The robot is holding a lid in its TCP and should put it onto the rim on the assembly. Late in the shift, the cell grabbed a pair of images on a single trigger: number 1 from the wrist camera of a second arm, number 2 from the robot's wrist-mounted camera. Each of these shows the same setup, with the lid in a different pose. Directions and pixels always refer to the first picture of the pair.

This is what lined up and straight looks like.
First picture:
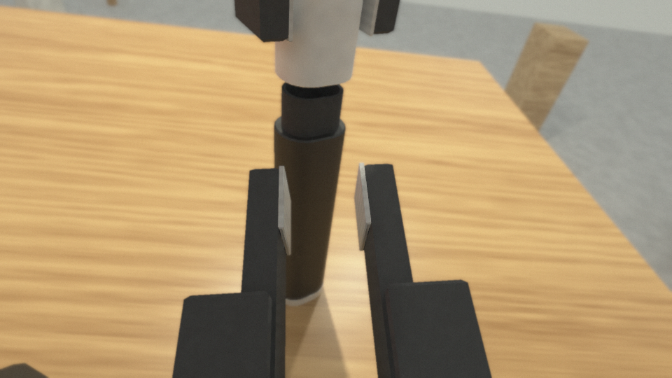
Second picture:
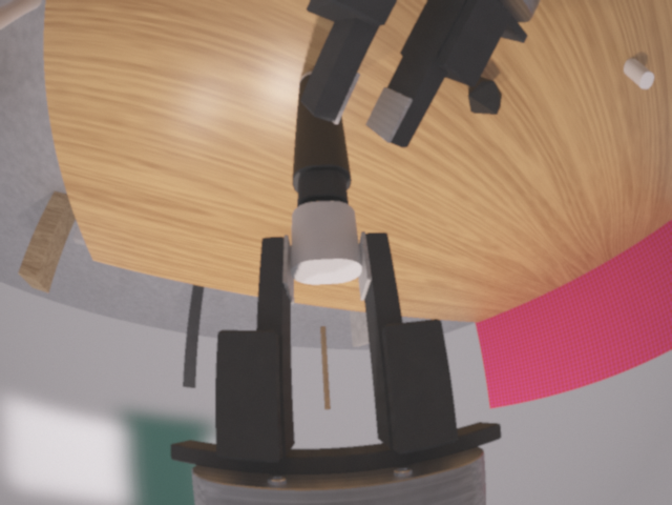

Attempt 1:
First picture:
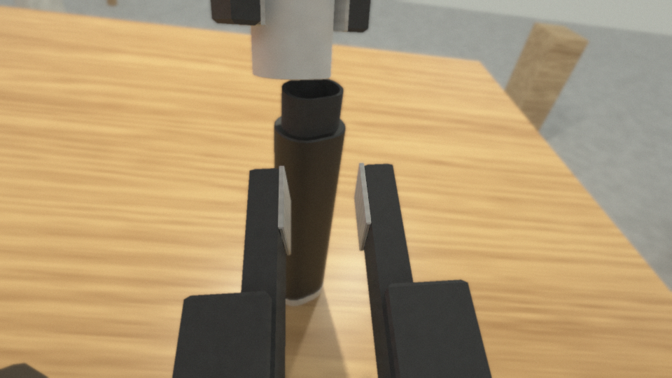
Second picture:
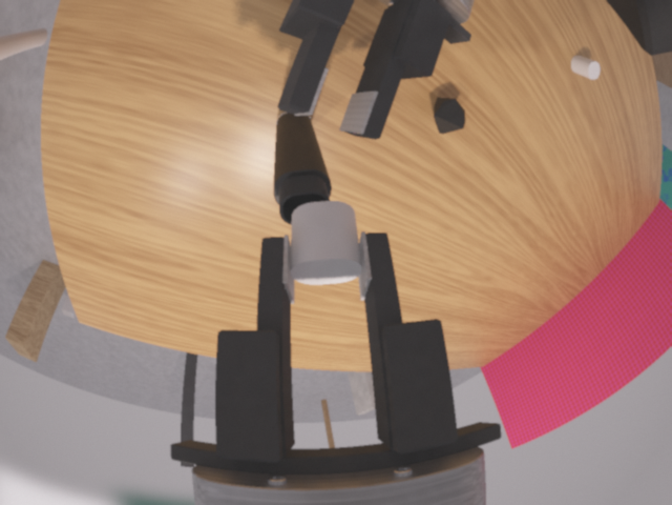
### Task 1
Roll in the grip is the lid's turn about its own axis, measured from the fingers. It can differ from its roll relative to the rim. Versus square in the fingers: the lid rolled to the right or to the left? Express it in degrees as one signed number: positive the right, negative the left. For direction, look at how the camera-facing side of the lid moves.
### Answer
5
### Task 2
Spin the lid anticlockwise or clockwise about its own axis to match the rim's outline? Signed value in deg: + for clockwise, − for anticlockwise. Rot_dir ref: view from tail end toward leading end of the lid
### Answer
5
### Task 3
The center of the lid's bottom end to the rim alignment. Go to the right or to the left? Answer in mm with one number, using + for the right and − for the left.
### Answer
7.5
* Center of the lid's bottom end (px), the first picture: (292, 75)
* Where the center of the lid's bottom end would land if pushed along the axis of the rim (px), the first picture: (292, 88)
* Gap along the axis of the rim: 4.5 mm

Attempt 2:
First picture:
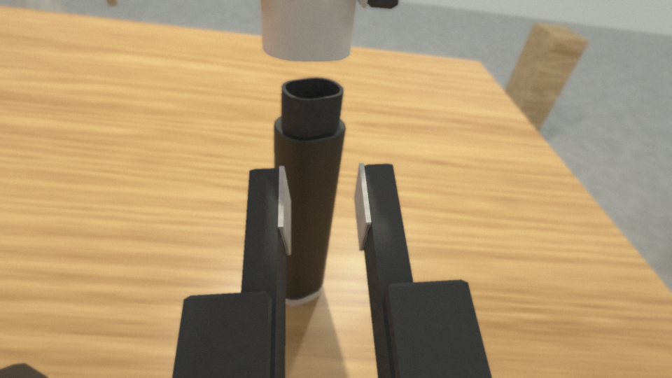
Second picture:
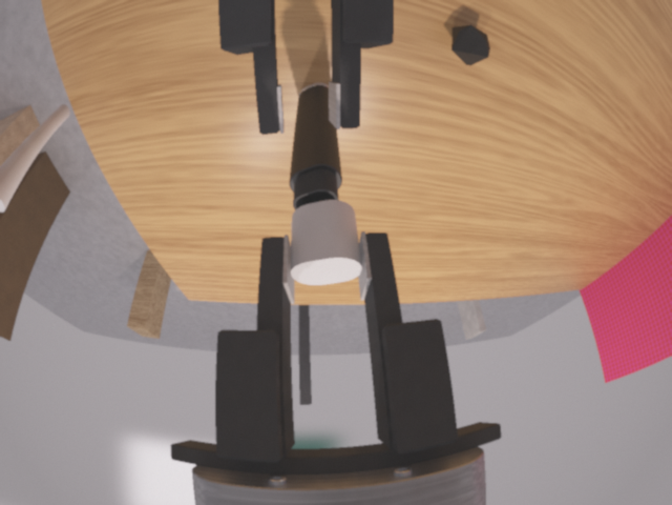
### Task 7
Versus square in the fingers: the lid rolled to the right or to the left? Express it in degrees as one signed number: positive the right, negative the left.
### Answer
14
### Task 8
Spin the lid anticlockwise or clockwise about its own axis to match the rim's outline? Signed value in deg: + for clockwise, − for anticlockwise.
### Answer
-11
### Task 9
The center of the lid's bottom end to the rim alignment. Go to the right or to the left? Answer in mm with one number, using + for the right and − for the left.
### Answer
2.9
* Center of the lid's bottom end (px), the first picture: (306, 50)
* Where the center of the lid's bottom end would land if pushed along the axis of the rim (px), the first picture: (304, 98)
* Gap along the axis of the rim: 16.2 mm

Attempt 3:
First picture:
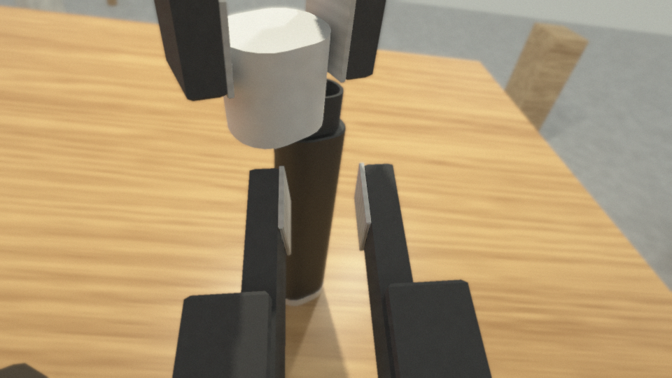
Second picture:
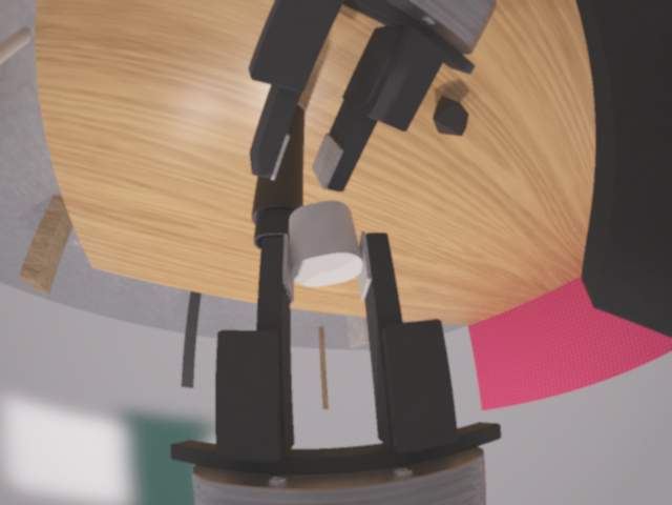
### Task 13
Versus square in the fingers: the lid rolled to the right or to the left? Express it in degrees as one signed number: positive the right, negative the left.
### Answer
10
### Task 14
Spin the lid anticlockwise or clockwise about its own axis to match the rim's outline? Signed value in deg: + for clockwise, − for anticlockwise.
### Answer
10
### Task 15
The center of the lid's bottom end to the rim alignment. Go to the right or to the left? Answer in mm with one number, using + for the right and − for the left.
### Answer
11.1
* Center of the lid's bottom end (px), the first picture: (276, 121)
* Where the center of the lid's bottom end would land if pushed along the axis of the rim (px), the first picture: (276, 129)
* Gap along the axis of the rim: 2.9 mm
